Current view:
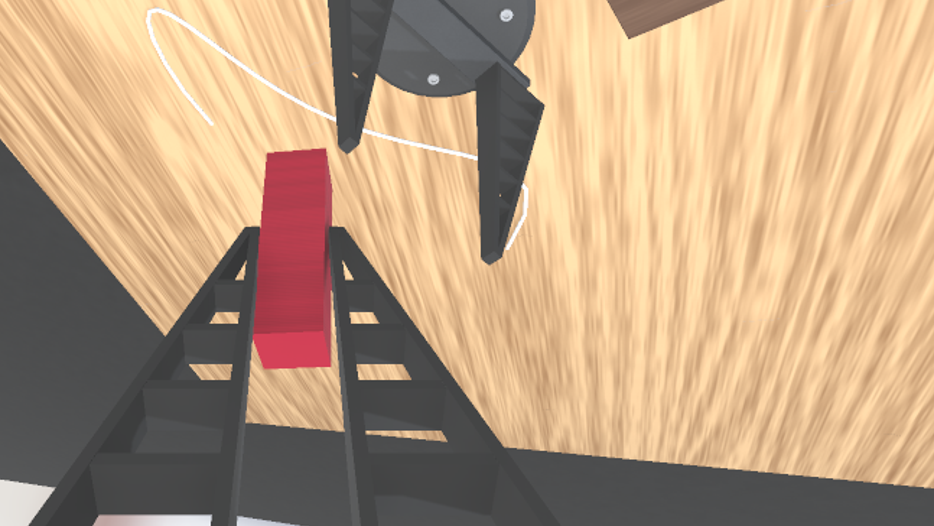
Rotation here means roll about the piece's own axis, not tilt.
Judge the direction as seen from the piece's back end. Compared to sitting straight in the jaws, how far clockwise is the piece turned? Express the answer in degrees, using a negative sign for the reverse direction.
-8.4
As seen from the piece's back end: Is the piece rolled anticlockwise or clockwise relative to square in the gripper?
Anticlockwise
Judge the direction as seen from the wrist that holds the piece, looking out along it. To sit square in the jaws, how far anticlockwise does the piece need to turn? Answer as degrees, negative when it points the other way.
-8.4
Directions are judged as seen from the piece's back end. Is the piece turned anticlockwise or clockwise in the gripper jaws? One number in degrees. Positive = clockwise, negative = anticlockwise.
-8.4
